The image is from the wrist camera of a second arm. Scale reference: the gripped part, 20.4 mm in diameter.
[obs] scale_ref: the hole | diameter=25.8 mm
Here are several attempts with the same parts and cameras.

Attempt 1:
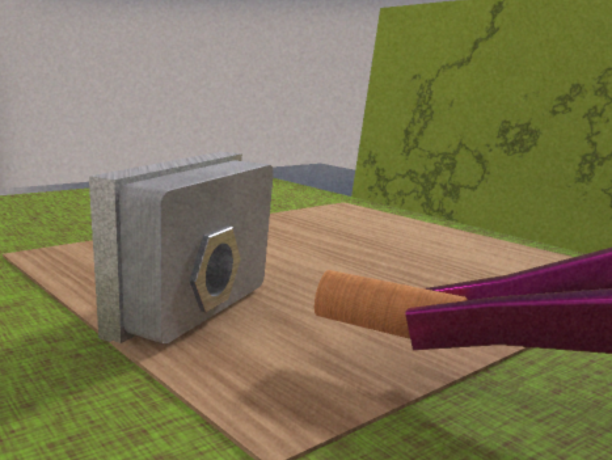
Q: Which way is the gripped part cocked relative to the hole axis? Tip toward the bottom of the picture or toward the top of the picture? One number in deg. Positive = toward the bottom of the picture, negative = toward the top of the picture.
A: 0
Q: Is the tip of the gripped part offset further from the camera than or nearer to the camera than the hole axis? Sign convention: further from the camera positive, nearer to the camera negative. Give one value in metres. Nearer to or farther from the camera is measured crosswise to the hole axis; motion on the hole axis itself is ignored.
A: 0.000
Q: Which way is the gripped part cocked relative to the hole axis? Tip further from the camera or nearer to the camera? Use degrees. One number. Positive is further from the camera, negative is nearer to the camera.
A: 0

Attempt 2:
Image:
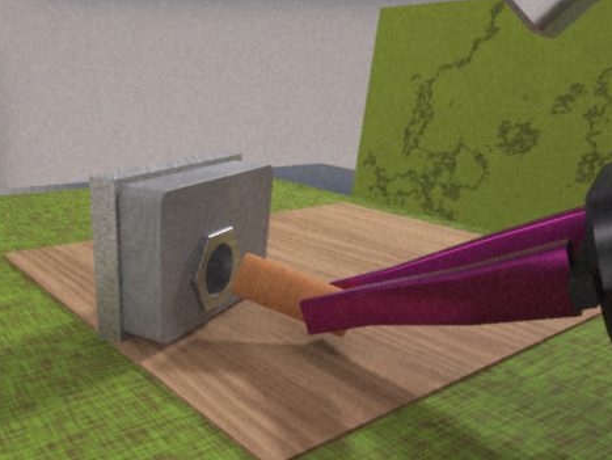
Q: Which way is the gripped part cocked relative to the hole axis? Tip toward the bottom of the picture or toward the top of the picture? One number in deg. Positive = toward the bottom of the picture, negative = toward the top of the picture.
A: -9
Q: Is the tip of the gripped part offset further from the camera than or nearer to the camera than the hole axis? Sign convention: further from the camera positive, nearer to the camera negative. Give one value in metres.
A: +0.002
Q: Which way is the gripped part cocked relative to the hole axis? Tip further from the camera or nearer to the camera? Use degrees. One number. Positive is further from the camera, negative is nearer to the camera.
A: -17

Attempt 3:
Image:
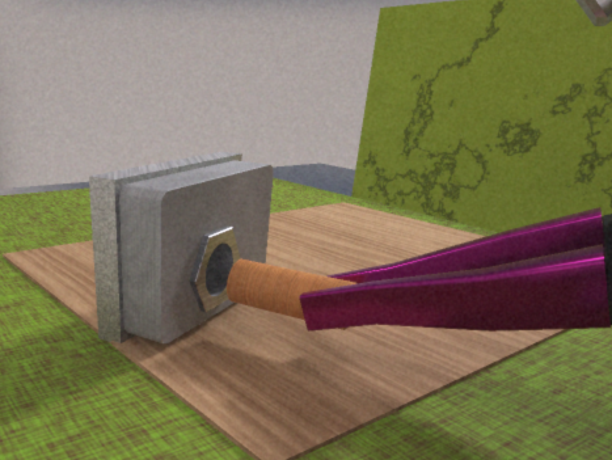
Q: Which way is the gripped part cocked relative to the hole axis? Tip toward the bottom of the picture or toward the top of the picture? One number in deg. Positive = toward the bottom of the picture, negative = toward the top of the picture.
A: 0
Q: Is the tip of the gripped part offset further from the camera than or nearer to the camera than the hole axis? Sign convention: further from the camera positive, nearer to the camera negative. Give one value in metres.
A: 0.000
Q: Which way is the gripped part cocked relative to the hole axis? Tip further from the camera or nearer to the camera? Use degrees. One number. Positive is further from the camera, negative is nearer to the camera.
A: 0

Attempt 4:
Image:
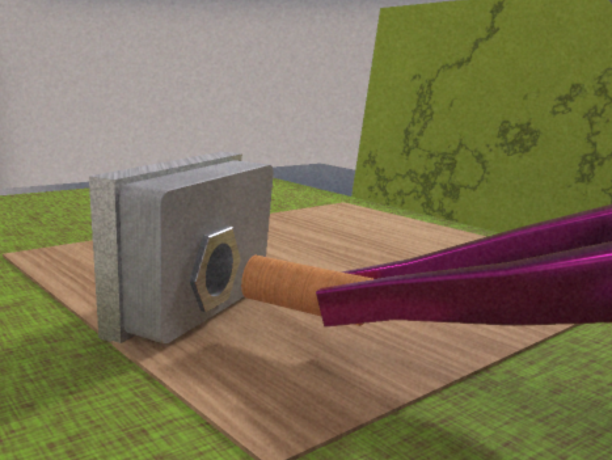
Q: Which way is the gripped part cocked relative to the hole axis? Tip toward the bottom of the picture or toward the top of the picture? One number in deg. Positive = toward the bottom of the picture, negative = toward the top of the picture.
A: 0
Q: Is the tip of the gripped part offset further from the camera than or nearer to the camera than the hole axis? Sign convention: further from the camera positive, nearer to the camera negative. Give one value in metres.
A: +0.003
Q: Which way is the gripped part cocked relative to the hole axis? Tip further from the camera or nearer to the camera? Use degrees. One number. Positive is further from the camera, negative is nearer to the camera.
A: 0

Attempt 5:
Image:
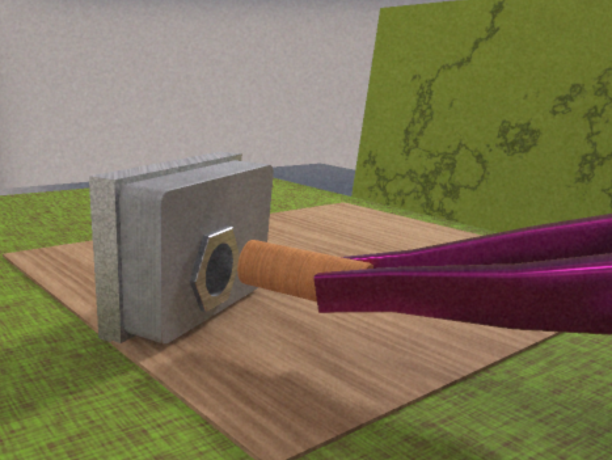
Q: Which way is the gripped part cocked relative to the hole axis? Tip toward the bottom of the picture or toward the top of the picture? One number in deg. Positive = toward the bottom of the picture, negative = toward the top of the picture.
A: -1
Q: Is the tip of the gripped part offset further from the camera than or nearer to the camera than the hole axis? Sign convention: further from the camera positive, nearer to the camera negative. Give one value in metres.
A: -0.002
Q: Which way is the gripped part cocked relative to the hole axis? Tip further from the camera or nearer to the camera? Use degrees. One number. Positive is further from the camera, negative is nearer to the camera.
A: +2

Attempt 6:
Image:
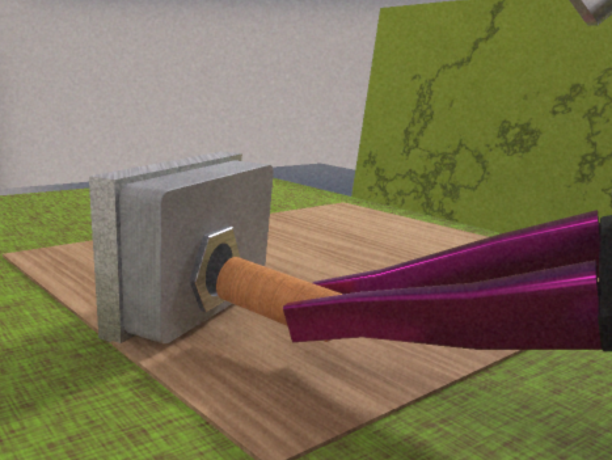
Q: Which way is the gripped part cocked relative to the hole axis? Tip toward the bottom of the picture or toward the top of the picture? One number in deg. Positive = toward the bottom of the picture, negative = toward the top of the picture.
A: -7
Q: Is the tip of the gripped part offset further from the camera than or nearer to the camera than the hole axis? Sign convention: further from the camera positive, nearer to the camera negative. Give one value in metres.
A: -0.006
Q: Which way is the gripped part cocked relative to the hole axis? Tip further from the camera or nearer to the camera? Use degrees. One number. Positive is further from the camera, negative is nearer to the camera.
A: +6

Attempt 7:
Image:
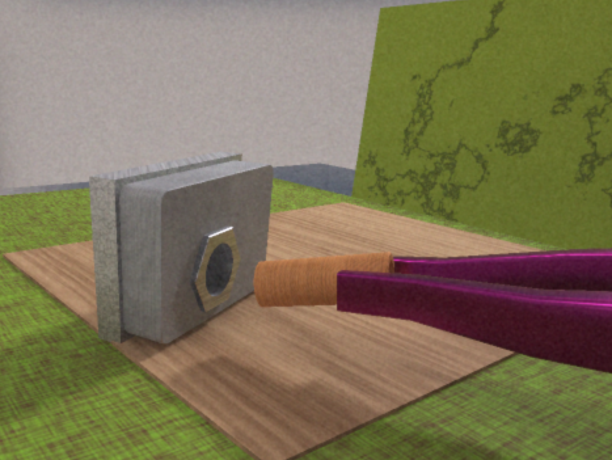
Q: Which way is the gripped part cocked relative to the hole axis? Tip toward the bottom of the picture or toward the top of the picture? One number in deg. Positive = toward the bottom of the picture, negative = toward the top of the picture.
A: +15
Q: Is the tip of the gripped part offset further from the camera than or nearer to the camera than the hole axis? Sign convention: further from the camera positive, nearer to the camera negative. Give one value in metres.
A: -0.005
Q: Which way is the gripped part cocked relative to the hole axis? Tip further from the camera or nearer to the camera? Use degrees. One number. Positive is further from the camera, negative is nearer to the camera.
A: -2

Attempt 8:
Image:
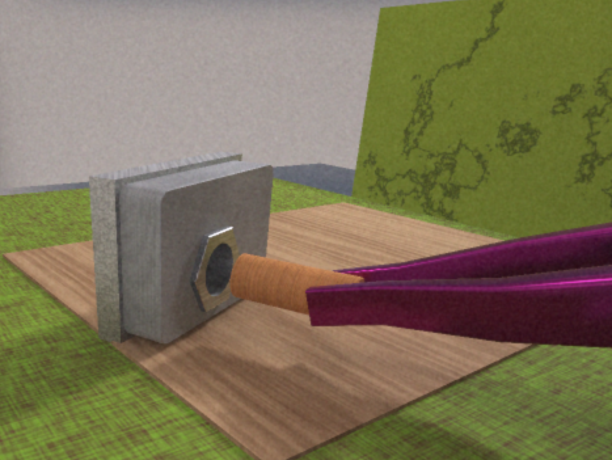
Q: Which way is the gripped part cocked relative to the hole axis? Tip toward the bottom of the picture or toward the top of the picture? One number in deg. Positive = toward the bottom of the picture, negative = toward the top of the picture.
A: 0
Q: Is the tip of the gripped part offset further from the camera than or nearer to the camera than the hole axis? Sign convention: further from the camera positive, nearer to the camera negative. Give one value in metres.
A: -0.002
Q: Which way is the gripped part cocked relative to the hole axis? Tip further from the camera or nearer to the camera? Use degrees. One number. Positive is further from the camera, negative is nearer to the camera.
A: 0
